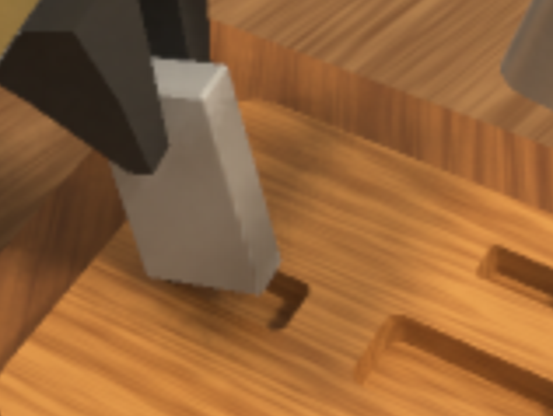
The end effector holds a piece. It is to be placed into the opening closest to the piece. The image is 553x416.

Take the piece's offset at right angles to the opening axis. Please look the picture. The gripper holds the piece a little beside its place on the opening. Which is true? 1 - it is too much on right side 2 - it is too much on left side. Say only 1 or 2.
2
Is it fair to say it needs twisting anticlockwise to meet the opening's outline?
No
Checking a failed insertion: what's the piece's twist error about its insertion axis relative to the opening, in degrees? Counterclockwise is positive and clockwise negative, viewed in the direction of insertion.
8°
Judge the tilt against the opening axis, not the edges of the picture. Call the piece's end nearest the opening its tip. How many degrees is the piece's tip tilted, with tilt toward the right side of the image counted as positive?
7°
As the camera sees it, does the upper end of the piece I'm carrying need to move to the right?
Yes
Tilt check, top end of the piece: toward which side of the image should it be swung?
Right
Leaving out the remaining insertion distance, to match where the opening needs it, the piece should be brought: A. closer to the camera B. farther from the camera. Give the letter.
B
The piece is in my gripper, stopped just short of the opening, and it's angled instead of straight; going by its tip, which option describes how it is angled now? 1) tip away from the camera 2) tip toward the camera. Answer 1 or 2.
2
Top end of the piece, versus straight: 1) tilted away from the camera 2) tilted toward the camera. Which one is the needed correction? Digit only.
2
